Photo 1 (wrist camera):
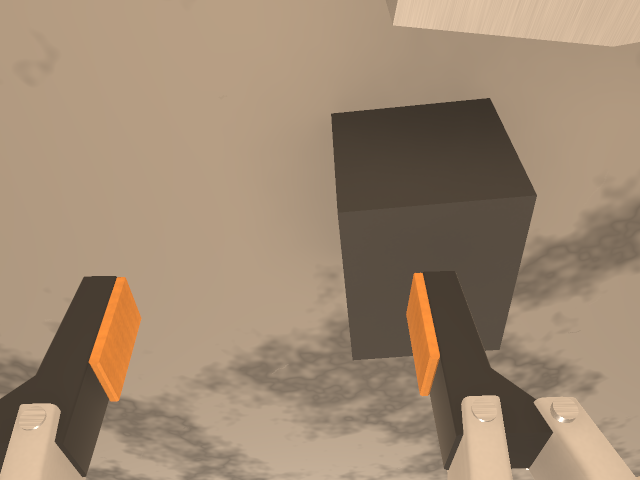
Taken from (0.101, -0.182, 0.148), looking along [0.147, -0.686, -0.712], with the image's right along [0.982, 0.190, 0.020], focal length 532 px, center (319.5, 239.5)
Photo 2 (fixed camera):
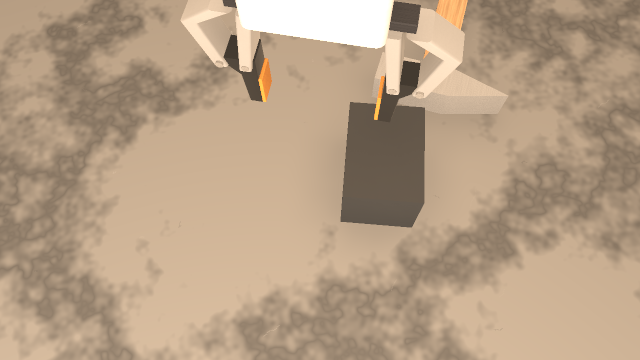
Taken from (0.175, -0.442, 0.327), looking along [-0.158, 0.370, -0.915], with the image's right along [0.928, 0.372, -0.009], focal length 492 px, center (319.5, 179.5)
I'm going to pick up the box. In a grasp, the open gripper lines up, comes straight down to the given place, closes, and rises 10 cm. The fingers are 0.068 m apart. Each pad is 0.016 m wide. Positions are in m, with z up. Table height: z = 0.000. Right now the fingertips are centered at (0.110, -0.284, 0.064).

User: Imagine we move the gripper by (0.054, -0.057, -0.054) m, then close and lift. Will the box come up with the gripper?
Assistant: No
